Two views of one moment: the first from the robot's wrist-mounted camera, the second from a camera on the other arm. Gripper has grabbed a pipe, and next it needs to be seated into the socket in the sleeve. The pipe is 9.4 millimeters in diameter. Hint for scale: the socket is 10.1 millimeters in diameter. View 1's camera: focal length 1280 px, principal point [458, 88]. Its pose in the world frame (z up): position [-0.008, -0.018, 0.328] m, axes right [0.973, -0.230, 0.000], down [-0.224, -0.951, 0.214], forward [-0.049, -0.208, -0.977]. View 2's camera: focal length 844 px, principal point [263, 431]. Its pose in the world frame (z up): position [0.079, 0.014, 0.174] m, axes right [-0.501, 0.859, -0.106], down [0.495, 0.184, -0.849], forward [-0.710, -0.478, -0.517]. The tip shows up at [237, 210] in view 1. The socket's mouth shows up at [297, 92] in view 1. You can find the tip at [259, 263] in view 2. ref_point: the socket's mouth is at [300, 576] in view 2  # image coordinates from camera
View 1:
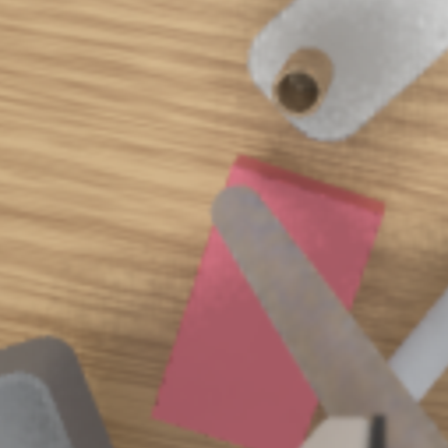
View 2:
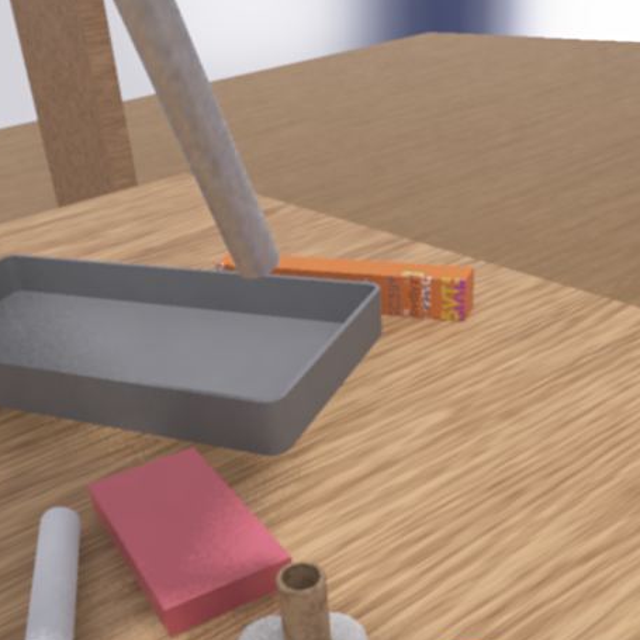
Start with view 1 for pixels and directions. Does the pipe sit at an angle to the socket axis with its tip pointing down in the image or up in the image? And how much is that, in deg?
Down, 0.3°

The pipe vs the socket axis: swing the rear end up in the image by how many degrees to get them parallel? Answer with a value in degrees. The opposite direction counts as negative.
-0.3

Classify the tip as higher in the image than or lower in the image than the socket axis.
Lower

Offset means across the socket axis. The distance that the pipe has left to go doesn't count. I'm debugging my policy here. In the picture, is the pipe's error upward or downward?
Downward
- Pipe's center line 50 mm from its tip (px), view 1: [305, 311]
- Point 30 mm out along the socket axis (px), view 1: [280, 122]
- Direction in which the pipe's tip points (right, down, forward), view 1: [-0.35, -0.19, 0.92]
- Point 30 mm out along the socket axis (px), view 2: [290, 480]
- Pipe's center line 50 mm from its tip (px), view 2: [157, 30]
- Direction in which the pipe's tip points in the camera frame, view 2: [0.33, 0.64, 0.69]
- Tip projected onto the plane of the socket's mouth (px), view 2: [294, 571]
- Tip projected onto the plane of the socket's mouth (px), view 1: [295, 103]
